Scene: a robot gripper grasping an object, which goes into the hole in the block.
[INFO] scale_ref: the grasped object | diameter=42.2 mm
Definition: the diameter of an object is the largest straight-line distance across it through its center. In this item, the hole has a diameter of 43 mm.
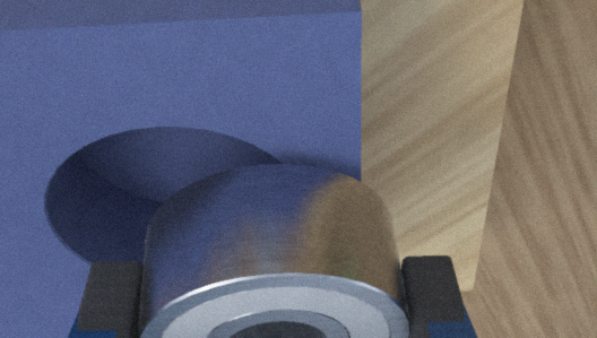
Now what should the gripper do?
Tilt the object's tail end 3° left and 3° closer to the camera, pivoting on its leading end. Move the object 16 mm left and 4 mm closer to the camera. Then guide it straight in.
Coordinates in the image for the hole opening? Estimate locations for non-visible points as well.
(178, 216)
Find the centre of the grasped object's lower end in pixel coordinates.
(271, 239)
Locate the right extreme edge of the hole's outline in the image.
(305, 219)
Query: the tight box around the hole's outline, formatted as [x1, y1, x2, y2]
[47, 128, 305, 286]
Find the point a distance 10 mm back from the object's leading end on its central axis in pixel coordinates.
(273, 293)
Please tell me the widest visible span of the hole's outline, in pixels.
260
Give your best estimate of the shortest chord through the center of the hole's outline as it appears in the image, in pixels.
157
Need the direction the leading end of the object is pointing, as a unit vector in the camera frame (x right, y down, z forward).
[-0.09, -0.70, 0.71]
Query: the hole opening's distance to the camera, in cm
13.6 cm
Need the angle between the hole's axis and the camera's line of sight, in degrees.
53
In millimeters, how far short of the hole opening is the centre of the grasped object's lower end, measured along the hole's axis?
2 mm
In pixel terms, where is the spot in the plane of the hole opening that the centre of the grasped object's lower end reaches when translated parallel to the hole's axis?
(271, 231)
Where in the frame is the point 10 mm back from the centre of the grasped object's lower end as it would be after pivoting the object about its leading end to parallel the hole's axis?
(271, 291)
